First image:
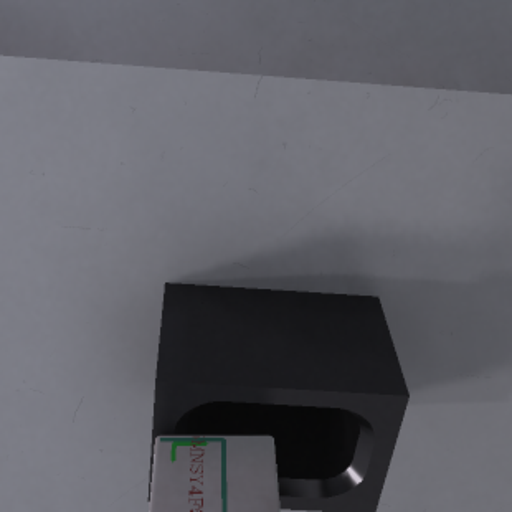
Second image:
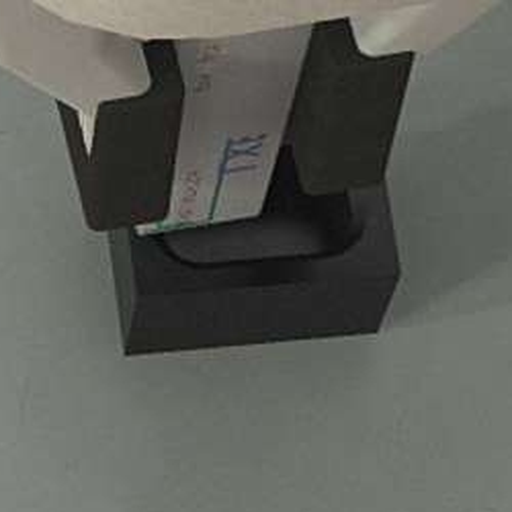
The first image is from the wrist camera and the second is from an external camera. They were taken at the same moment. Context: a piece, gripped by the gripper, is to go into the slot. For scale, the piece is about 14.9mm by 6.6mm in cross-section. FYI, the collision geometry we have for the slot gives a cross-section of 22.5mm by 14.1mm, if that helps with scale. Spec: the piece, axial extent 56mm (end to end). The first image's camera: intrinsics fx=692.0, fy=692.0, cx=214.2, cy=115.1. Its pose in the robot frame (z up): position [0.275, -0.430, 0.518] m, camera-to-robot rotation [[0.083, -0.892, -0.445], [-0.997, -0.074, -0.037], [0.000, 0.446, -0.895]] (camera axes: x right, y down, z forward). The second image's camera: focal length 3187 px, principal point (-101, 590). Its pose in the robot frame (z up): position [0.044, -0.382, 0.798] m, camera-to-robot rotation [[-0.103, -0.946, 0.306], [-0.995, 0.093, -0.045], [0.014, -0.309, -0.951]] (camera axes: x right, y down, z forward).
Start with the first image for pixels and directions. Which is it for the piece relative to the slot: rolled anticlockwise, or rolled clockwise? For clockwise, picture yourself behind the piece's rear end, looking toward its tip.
anticlockwise
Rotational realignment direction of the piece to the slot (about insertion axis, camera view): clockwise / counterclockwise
clockwise
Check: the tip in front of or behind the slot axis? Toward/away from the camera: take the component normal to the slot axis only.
in front
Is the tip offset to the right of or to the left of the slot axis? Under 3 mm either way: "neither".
left
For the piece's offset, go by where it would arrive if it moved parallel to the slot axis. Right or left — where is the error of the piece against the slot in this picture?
Left
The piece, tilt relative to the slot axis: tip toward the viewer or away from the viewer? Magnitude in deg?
0°
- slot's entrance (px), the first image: (272, 451)
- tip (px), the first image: (214, 449)
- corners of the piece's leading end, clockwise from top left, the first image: (160, 434), (269, 434), (267, 463), (161, 463)
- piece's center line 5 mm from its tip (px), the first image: (214, 485)
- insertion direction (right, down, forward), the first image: [0.00, -0.45, 0.89]
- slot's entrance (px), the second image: (255, 196)
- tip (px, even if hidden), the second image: (193, 201)
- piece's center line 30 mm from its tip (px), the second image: (221, 83)
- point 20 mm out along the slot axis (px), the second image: (277, 120)
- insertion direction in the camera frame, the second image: [-0.01, 0.31, 0.95]
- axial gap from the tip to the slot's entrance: 0 mm
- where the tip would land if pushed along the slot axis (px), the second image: (193, 202)
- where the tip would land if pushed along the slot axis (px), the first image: (214, 448)
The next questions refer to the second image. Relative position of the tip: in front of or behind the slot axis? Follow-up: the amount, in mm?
in front, 3 mm
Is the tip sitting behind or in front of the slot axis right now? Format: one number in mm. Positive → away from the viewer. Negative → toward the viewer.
-3
